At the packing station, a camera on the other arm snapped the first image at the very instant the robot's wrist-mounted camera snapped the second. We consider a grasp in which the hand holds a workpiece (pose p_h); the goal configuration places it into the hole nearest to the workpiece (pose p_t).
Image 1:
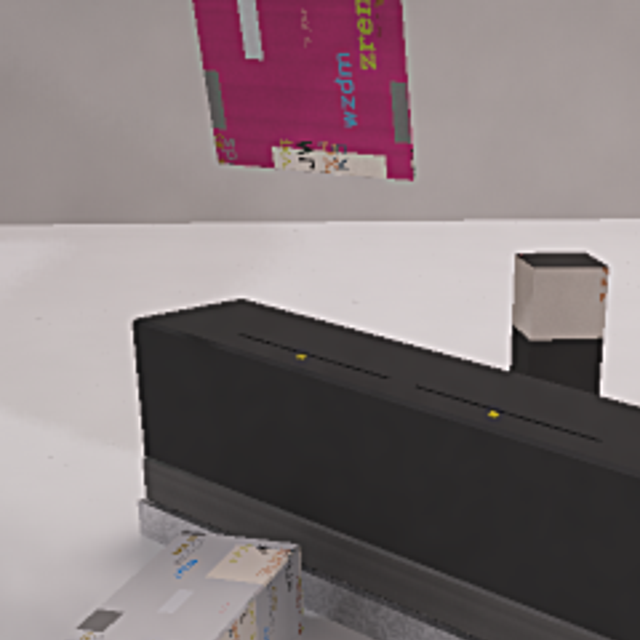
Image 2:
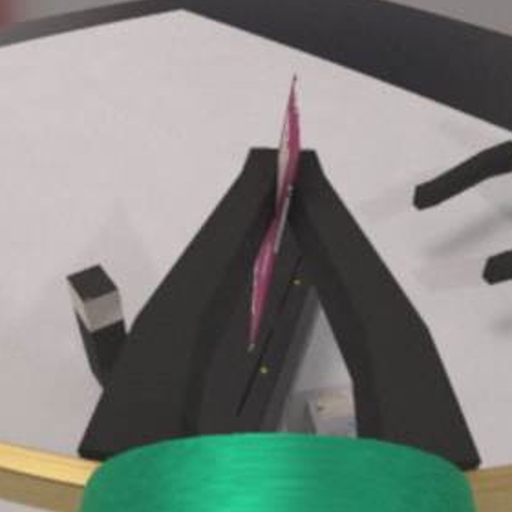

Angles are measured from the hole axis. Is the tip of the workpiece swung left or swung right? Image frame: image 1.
It's swung right.
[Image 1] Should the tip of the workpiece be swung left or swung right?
It should be swung left.
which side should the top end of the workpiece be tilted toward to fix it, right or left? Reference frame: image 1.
right
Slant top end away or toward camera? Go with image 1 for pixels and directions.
away
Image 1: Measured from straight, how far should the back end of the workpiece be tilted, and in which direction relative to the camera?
5.6°, away from the camera
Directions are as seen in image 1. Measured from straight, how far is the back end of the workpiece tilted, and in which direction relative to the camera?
5.6°, toward the camera
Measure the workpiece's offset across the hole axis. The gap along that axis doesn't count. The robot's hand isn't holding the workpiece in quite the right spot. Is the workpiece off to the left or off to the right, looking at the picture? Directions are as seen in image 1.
It's off to the right.
